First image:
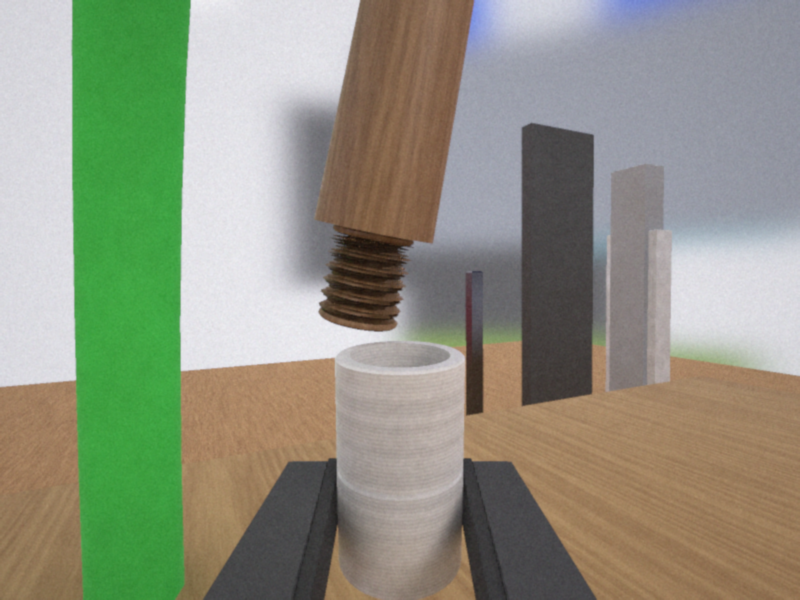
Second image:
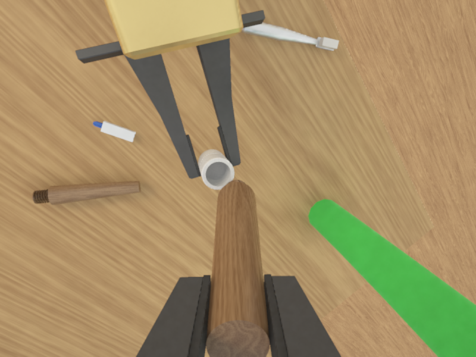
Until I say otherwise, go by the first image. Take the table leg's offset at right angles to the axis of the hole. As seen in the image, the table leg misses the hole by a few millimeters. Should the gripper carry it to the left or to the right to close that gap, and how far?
To the right, 8 mm

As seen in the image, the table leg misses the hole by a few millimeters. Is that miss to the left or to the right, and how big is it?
To the left, 8 mm

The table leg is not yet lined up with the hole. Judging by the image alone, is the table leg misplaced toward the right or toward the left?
Toward the left

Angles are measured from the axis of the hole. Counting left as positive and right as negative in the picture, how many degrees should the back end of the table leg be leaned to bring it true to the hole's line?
11.3°

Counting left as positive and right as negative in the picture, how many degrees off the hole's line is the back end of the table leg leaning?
-11.3°

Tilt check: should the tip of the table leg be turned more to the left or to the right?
right

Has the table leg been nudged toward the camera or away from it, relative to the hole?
Away from it

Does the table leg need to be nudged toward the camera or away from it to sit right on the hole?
Toward it

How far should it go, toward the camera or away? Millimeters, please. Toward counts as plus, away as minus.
+14 mm

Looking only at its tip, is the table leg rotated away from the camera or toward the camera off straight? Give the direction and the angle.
Away from the camera, 3.5°

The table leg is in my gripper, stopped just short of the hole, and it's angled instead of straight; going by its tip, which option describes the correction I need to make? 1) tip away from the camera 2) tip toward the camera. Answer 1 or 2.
2

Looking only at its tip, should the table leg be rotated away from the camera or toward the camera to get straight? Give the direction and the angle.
Toward the camera, 3.5°
